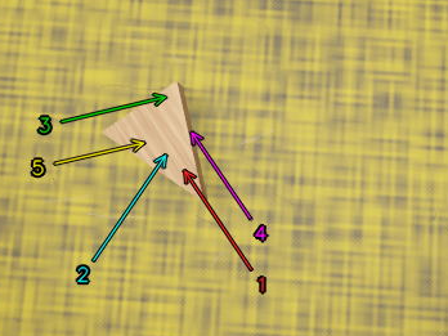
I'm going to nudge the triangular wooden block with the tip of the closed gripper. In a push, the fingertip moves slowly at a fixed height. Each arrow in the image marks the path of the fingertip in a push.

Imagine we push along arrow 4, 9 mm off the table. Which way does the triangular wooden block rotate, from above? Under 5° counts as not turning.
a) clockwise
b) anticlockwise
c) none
c
